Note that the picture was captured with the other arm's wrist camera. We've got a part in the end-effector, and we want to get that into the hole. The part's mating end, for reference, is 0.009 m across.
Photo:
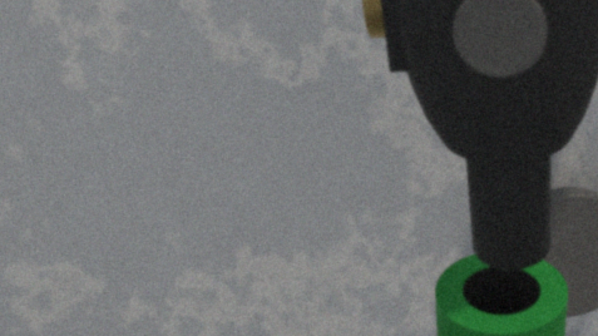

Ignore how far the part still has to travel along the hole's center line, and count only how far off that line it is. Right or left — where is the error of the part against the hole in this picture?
Right

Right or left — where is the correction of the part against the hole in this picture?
Left

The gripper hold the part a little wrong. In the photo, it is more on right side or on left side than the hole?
Right side

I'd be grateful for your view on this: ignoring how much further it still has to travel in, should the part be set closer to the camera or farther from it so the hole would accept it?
closer

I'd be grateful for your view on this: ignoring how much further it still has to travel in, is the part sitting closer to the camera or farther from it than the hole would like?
farther

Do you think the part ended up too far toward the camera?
No

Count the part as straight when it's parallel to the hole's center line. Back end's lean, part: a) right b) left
b

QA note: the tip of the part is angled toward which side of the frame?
Right
